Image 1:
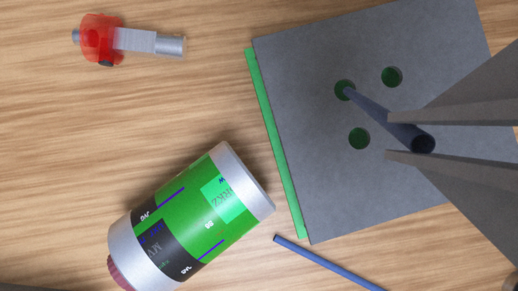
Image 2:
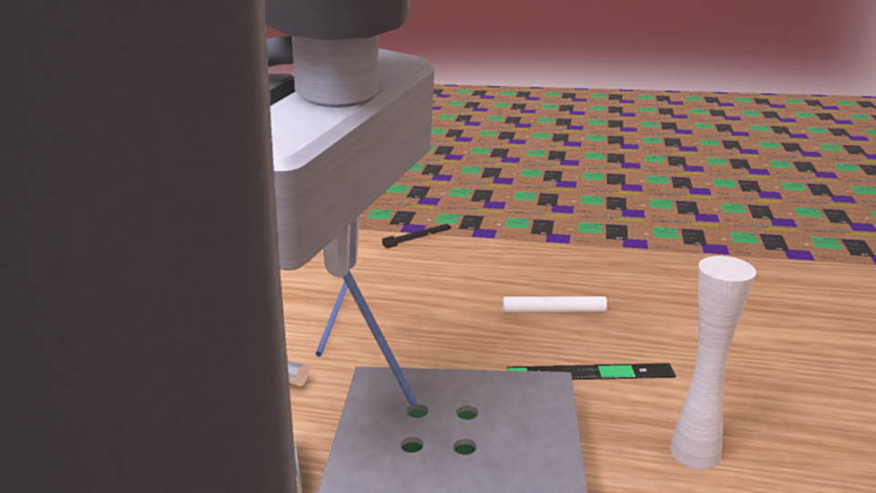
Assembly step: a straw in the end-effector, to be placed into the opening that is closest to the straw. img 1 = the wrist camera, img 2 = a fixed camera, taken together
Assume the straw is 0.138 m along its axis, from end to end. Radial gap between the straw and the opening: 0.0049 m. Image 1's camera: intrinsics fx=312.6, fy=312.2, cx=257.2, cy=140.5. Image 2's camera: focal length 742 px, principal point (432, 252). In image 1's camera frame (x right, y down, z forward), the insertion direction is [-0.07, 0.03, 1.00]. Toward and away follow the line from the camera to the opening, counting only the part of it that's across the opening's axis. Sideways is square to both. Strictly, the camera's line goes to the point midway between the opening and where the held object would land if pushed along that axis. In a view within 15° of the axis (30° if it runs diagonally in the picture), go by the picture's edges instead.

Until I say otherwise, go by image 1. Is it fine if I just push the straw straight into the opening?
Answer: Not yet. Tilt the straw's rear end 8° up in the image and 19° away from the camera, pivoting on its tip. Then push it straight in.
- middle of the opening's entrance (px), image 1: (345, 89)
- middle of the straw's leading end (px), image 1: (347, 90)
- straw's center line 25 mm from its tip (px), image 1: (353, 95)
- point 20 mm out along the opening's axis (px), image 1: (356, 83)
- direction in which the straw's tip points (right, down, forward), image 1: [0.14, -0.25, 0.96]
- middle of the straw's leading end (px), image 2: (413, 402)
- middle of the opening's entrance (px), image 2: (417, 410)
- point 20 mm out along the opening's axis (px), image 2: (416, 387)
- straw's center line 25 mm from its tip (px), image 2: (401, 379)
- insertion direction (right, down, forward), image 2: [0.03, 0.89, 0.45]
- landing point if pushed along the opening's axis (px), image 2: (413, 412)
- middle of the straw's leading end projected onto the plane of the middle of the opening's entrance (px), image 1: (342, 93)

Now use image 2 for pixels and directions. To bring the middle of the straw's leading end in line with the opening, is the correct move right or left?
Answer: right

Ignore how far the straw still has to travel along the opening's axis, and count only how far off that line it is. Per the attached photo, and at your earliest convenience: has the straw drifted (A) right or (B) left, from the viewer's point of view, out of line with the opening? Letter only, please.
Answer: B
